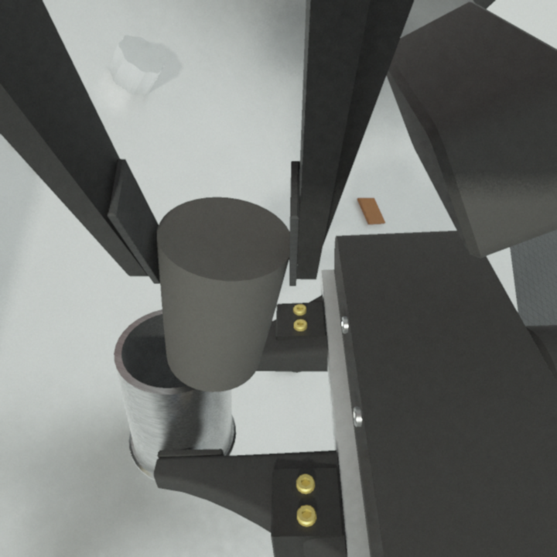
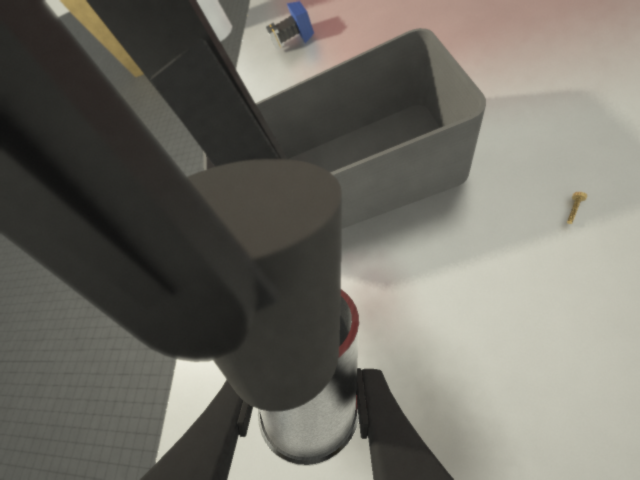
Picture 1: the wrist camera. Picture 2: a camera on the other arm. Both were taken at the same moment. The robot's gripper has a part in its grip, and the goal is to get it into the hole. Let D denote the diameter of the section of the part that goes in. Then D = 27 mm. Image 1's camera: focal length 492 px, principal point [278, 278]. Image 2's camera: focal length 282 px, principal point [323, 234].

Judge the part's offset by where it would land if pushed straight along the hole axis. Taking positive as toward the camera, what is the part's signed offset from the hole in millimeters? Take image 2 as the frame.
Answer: +10 mm
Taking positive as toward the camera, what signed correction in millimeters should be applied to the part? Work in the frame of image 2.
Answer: -10 mm
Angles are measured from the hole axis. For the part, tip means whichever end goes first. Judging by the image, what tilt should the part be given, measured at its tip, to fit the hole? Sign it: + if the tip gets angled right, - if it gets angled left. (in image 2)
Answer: -3°
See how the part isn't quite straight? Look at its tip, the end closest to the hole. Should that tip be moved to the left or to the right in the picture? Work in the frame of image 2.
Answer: Left
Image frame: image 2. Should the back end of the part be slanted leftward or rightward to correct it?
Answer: It should be slanted rightward.
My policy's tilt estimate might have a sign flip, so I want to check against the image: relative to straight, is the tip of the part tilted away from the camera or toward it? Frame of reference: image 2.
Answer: The tip is tilted away from the camera.
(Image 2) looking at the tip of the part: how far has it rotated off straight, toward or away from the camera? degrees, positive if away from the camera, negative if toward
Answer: +5°
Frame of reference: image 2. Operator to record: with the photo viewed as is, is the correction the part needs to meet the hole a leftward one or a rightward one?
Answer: Rightward
